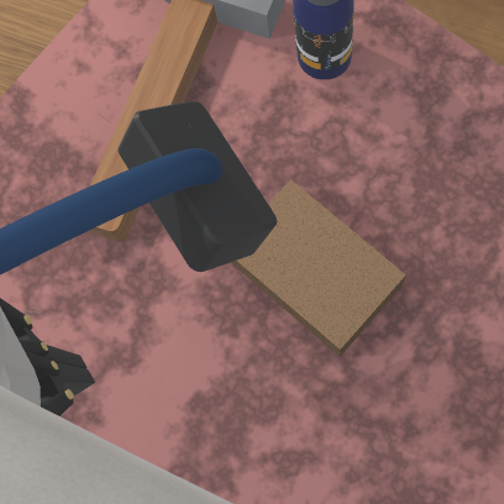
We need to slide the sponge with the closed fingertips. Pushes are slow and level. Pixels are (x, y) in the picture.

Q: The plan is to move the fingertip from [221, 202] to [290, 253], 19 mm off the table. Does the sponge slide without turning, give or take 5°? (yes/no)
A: yes

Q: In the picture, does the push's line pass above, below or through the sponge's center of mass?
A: Through it

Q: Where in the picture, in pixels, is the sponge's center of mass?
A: [315, 268]

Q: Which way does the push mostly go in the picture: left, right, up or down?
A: right
